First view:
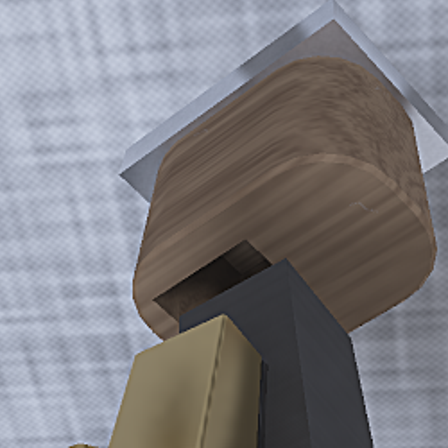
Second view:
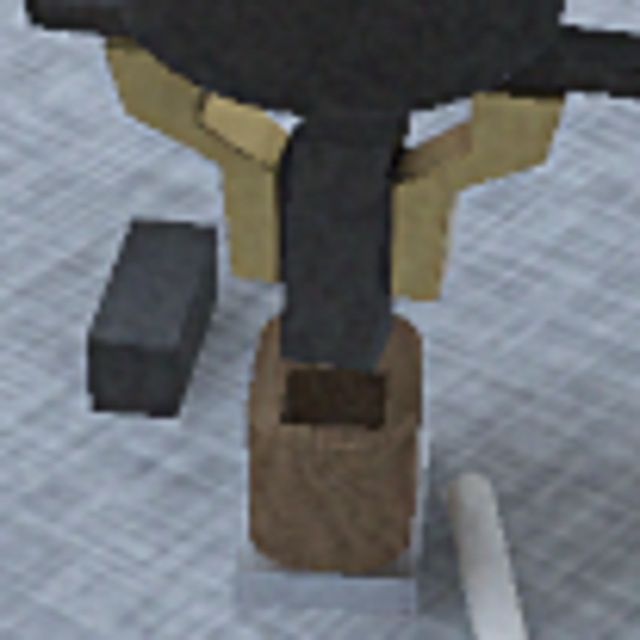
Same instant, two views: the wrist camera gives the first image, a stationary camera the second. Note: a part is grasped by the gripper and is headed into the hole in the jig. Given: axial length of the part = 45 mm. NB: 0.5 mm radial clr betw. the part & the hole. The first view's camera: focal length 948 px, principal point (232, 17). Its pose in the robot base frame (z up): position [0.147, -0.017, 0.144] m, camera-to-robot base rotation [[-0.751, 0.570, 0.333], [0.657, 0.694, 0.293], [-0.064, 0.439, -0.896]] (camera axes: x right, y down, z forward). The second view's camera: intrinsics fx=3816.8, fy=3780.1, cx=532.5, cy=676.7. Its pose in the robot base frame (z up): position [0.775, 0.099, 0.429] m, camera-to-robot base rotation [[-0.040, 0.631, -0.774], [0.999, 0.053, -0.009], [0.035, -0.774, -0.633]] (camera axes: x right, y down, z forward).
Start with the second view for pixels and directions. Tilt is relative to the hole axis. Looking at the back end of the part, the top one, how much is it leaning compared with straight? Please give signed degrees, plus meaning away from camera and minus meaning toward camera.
+5°
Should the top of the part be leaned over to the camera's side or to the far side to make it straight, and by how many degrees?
To the camera's side, 5 degrees.
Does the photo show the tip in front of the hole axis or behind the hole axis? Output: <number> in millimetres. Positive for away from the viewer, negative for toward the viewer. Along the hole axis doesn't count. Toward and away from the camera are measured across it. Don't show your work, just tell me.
5.8
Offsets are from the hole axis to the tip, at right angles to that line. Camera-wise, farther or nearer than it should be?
Farther
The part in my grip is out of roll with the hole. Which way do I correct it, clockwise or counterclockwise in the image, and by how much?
Counterclockwise, by 8°.
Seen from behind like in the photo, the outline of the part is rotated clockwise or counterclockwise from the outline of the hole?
clockwise
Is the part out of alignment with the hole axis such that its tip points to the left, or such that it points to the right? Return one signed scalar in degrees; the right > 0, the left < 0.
-3
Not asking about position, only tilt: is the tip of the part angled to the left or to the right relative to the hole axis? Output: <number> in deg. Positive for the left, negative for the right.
3
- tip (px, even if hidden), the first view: (266, 325)
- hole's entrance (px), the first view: (239, 308)
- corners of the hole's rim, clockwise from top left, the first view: (152, 299), (245, 238), (326, 316), (233, 371)
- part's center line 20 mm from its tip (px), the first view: (277, 444)
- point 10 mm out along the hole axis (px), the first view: (235, 359)
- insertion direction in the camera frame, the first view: [0.06, -0.44, 0.90]
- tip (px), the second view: (336, 345)
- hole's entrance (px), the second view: (335, 397)
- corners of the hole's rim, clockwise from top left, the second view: (288, 366), (390, 371), (383, 430), (279, 424)
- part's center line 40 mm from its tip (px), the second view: (350, 144)
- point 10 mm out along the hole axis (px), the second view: (335, 351)
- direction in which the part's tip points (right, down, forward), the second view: [-0.09, 0.82, 0.56]
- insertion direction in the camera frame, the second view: [-0.04, 0.77, 0.63]
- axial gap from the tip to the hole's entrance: 7.4 mm
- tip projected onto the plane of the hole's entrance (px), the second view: (336, 379)
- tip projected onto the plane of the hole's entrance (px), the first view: (267, 288)
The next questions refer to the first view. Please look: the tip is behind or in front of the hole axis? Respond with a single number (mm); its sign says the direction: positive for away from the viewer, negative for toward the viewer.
-4.2
